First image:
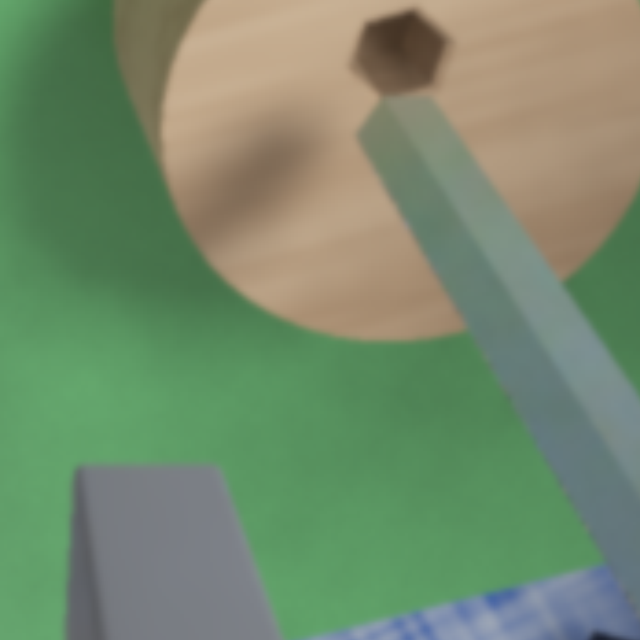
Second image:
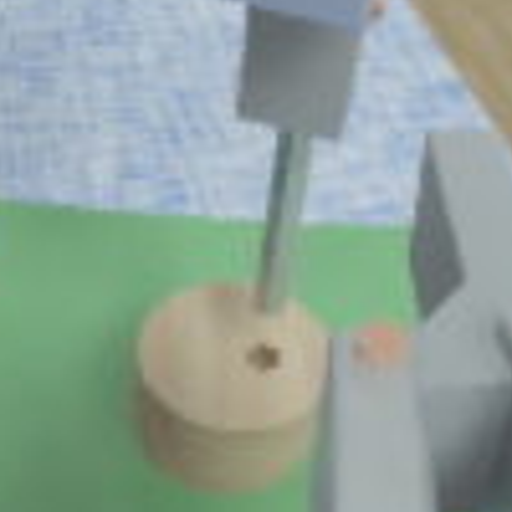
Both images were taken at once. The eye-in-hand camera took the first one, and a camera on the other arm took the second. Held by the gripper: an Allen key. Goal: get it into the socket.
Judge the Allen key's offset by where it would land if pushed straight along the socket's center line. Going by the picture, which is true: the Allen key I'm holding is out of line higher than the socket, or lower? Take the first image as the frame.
lower
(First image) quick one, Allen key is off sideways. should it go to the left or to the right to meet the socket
to the right
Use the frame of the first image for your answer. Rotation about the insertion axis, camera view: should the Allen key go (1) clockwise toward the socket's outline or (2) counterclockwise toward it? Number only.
2
